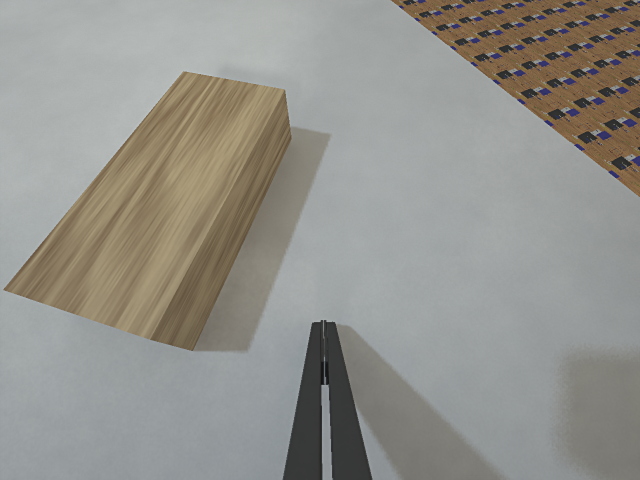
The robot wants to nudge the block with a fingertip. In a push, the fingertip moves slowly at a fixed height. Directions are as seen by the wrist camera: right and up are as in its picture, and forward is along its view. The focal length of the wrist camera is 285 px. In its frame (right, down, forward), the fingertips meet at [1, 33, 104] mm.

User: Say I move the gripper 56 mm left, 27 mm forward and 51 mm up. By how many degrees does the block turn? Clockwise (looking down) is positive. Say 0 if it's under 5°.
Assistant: 0
